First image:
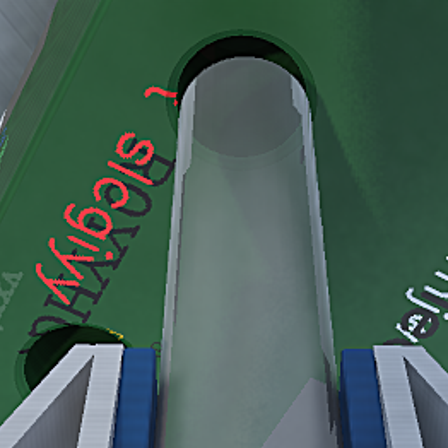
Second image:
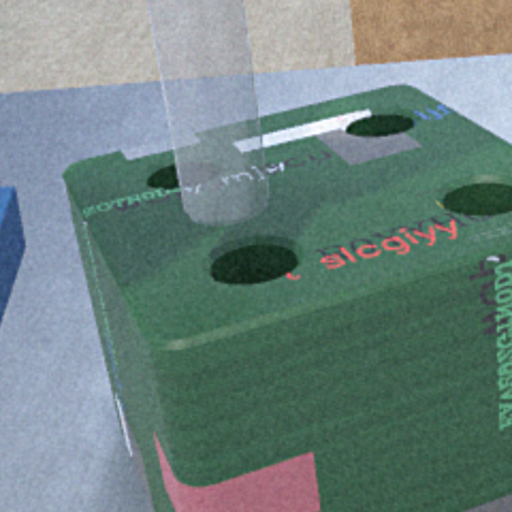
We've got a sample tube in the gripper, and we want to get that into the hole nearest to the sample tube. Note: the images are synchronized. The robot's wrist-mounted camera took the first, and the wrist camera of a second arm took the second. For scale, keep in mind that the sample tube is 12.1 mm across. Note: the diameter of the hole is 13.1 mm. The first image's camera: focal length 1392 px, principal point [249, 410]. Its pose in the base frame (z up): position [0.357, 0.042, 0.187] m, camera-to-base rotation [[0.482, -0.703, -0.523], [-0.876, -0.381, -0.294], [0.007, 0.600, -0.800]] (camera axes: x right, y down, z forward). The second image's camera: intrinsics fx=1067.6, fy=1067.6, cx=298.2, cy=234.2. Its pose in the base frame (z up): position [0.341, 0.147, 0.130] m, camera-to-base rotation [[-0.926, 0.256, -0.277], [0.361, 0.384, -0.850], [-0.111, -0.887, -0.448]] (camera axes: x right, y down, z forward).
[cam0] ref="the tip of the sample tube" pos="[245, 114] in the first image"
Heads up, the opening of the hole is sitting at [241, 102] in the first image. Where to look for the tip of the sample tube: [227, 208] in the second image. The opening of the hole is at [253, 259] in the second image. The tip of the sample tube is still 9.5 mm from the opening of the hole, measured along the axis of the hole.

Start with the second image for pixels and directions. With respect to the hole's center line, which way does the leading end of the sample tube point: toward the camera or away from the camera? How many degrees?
0.0 degrees
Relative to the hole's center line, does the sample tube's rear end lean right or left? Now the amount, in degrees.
0.0 degrees
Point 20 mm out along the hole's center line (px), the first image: [242, 198]
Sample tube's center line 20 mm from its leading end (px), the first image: [246, 220]
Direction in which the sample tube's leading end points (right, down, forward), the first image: [-0.01, -0.60, 0.80]
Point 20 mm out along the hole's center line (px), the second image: [234, 131]
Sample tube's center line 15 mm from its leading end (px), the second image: [212, 107]
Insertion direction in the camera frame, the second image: [0.11, 0.89, 0.45]
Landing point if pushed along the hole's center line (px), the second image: [237, 267]
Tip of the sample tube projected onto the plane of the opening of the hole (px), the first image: [244, 73]
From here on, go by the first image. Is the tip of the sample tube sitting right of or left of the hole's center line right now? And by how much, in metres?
0.0003 m right
